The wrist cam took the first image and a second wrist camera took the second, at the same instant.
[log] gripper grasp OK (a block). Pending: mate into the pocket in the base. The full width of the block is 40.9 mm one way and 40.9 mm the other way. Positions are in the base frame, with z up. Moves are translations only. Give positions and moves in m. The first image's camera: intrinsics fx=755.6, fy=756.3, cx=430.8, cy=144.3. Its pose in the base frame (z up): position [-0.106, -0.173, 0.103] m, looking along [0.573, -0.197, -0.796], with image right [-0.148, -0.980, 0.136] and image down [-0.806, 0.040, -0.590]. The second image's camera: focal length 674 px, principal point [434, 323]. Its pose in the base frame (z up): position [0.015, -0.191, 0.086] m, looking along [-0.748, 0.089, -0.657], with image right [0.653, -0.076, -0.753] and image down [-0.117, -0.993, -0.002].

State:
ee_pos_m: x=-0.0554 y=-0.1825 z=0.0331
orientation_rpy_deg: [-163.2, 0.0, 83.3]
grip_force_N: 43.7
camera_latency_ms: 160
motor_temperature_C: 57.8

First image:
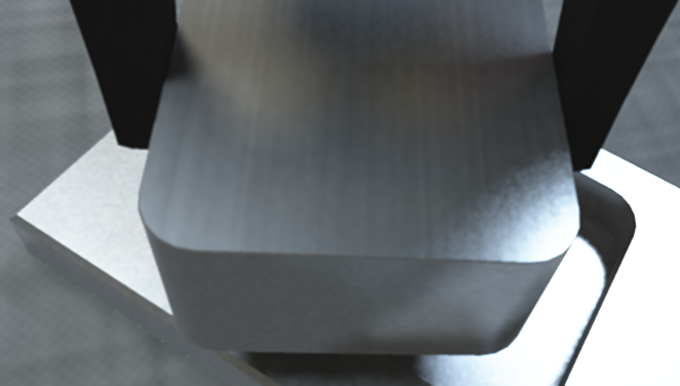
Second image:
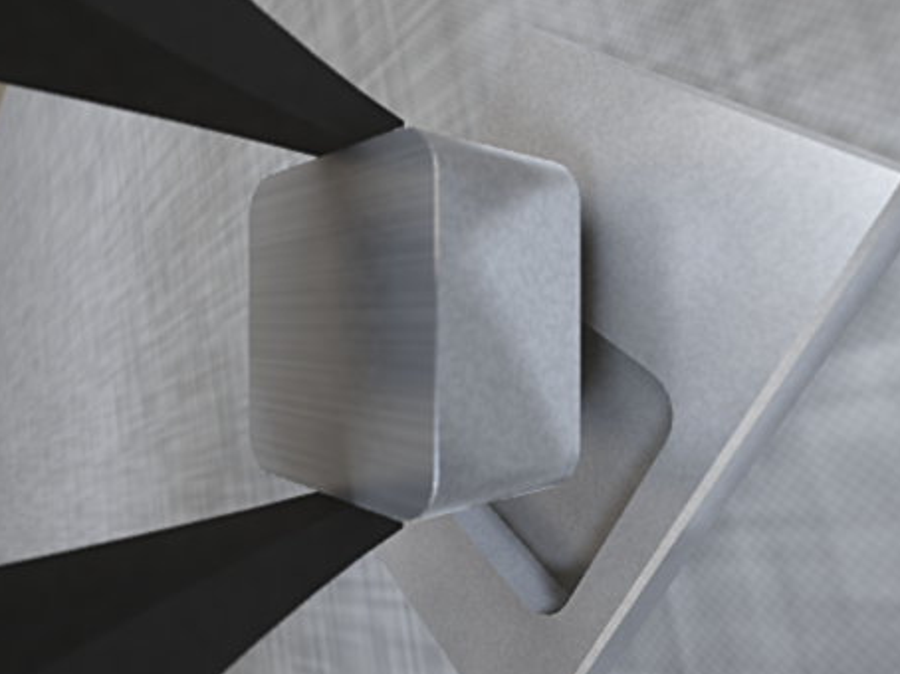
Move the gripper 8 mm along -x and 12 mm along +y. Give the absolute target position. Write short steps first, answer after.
Now at x=-0.0554 y=-0.1825 z=0.0331
Move by x=-0.0080 y=0.0120 z=0.0000
x: -0.0554 - 0.0080 = -0.0634
y: -0.1825 + 0.0120 = -0.1705
z: 0.0331 + 0.0000 = 0.0331
So: x=-0.0634 y=-0.1705 z=0.0331
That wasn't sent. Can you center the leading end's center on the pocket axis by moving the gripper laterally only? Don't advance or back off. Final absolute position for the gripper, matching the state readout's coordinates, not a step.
x=-0.0568 y=-0.1985 z=0.0331
